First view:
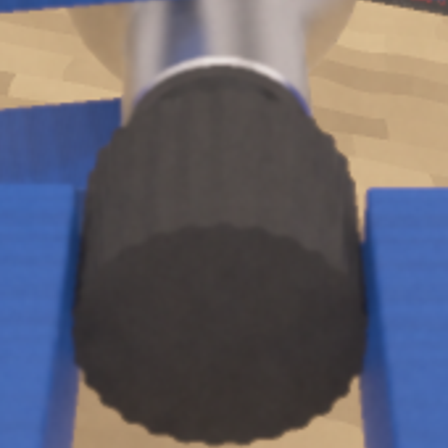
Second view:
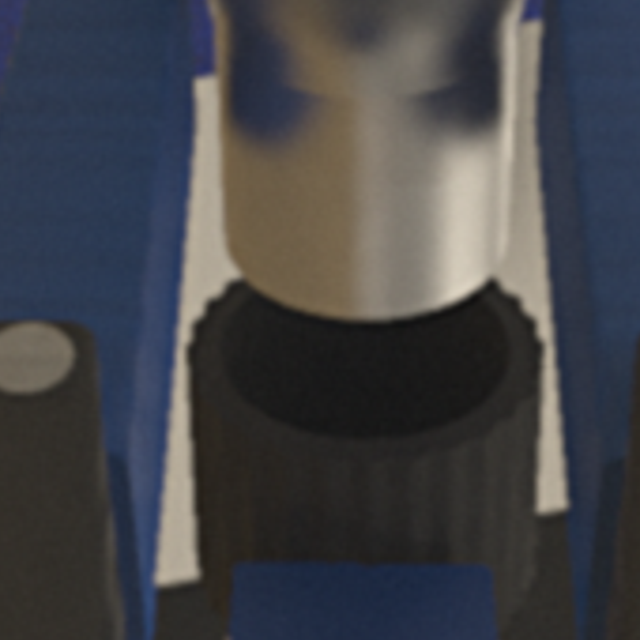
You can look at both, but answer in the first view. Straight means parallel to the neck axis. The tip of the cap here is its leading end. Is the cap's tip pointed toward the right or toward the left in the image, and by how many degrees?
Toward the right, 1.8°
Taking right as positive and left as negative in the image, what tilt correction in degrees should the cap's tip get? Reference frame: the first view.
-1.8°
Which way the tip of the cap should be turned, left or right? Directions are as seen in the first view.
It should be turned to the left.
